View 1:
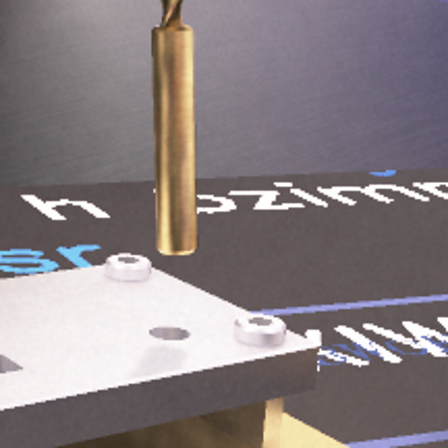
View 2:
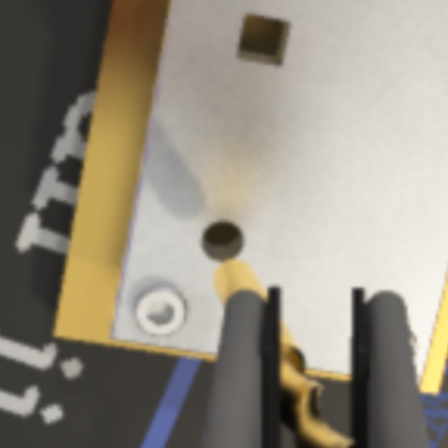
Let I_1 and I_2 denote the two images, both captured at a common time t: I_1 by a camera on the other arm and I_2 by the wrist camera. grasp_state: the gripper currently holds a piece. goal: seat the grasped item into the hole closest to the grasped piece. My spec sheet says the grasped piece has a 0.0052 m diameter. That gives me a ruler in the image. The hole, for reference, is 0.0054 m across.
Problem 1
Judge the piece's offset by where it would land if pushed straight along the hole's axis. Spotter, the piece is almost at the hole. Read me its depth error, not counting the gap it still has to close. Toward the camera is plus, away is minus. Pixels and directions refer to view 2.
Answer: -1.3 mm

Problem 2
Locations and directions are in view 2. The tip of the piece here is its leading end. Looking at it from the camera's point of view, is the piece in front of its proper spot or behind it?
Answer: behind

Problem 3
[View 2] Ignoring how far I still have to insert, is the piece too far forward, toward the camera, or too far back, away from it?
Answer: It's too far back.

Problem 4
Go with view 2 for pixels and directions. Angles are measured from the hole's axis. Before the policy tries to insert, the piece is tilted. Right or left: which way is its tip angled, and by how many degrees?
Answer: Left, 7 degrees
